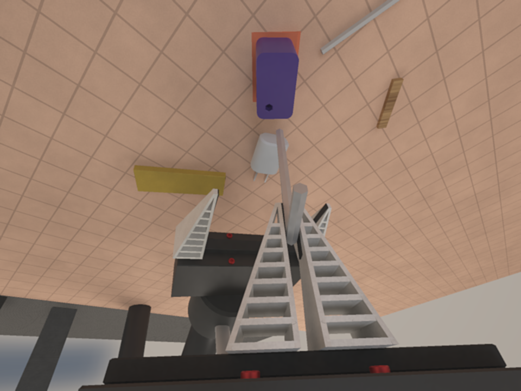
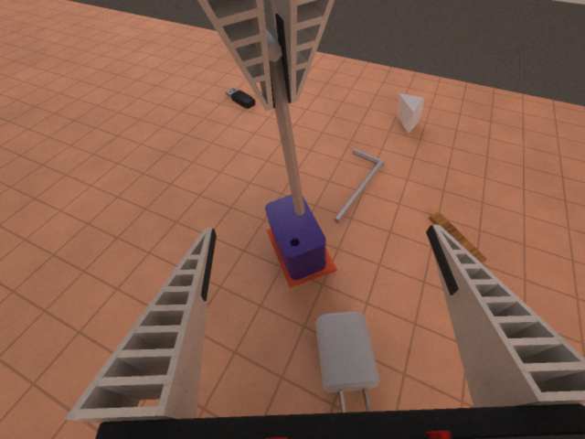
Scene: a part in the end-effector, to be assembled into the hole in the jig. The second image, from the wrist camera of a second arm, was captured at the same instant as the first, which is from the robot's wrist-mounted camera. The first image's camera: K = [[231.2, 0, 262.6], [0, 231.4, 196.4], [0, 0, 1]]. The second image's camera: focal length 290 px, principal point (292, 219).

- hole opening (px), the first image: (268, 108)
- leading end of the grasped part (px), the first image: (279, 131)
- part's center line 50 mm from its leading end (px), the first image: (285, 184)
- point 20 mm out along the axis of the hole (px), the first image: (270, 122)
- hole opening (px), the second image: (294, 242)
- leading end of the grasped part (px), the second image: (300, 212)
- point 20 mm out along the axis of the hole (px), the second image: (291, 223)
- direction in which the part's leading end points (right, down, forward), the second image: [0.13, 0.57, 0.81]
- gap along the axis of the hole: 29.6 mm
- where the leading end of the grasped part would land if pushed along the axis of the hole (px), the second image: (304, 240)
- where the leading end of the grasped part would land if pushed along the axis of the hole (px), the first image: (276, 109)
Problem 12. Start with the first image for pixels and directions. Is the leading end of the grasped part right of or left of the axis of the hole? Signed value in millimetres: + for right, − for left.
5.1
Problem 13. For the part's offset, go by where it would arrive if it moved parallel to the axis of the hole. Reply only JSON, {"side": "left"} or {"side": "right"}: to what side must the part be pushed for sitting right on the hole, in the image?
{"side": "left"}
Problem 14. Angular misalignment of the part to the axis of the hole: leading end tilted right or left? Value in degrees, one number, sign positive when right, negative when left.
1.0
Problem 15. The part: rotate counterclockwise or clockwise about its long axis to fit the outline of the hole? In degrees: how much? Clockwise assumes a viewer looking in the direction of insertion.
Can't tell exactly from this view: probably between 23.0° clockwise and 8.0° counterclockwise. A closer look or another angle would help.
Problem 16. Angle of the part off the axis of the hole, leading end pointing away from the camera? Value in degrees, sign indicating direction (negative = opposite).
1.1
